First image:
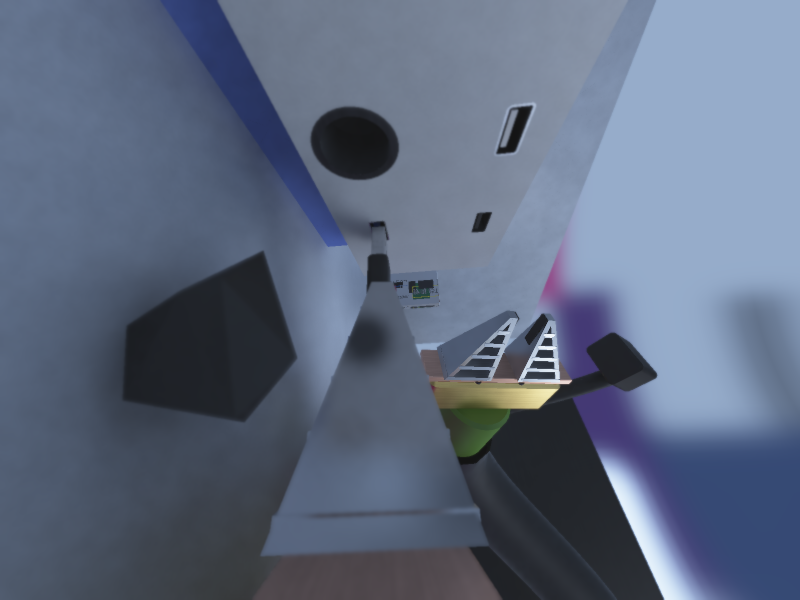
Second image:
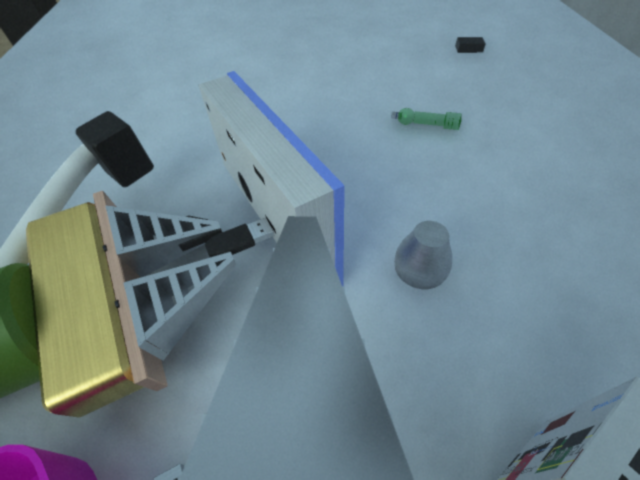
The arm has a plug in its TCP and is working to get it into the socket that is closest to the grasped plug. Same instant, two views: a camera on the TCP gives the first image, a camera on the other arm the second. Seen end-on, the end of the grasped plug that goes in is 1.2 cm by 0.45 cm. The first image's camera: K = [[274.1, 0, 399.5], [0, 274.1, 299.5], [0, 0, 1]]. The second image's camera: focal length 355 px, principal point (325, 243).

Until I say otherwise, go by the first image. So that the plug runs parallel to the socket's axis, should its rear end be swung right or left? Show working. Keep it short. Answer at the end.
Leading end at (380, 236)
10 mm back along its center line: (379, 259)
If it were straight, that would be at (380, 260)
The difference has a component of 1.0 px left
At about 2.75 px/mm, that's 1.0 / 2.75 = 0.4 mm
Its rear end leans asin(0.4 / 10) = 2° that way, so its leading end points right
Answer: right
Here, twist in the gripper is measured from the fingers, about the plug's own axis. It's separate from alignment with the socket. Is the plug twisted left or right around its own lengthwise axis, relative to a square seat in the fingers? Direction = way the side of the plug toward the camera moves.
left
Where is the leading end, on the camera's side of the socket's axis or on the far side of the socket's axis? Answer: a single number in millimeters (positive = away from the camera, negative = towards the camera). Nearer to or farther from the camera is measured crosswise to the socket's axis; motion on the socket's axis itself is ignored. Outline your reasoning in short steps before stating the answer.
The first image: leading end at (380, 236), socket at (379, 231)
The second image: leading end at (270, 226), socket at (270, 224)
Let g be the gap along the axis, d the offset away from the first image's camera, and s the offset to the right in the first image
s ≈ 0.2 mm
In the first image it looks 1.7 mm out along the axis: 0.85 g + 0.53 d = 1.7
In the second image it looks 1.1 mm across the axis (down is positive): 0.83 d - 0.55 s = 1.1
Solving: g = 1.1 mm, d = 1.5 mm
Answer: 1.5
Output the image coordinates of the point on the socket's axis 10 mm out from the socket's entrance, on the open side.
(380, 255)
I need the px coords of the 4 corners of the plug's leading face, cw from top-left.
(372, 226), (384, 225), (387, 245), (376, 245)
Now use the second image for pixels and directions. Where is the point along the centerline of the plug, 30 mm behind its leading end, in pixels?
(220, 246)
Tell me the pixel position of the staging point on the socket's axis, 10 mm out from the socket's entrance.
(255, 231)
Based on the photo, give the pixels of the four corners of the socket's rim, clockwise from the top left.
(265, 214), (274, 228), (276, 233), (266, 220)
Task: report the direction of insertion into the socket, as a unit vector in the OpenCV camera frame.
[0.85, -0.43, 0.30]
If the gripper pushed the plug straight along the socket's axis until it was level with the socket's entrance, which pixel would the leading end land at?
(271, 225)
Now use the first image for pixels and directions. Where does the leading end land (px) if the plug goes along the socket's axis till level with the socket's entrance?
(380, 233)
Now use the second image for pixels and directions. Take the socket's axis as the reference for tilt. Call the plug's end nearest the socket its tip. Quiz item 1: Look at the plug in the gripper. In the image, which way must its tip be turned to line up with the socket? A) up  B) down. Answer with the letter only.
A
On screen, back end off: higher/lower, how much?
Higher, 3°
